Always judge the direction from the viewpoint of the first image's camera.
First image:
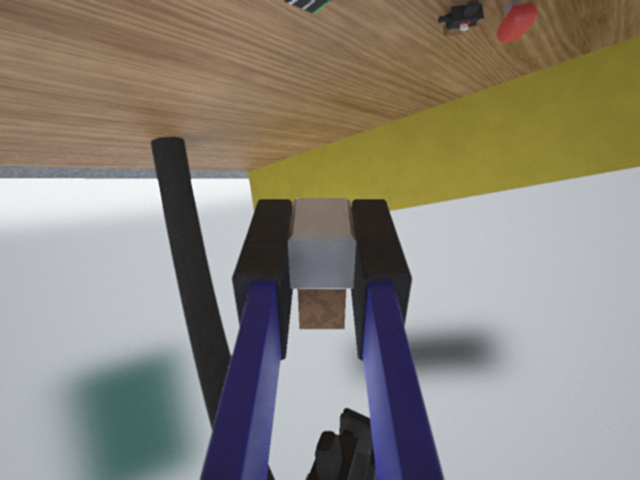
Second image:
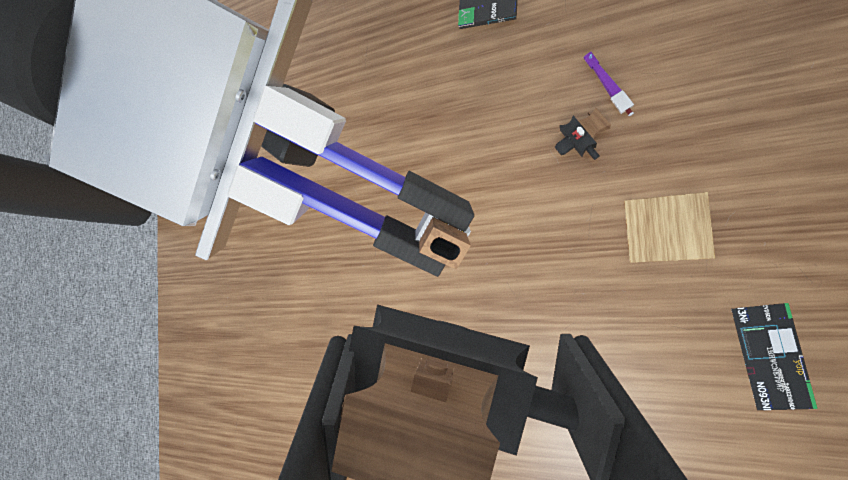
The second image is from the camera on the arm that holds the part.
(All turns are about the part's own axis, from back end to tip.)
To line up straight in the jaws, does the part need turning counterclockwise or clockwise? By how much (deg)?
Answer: Clockwise, 12°

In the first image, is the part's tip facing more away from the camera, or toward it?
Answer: Toward

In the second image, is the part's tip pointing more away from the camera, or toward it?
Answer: Away

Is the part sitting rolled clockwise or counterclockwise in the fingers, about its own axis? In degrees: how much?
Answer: Counterclockwise, 12°
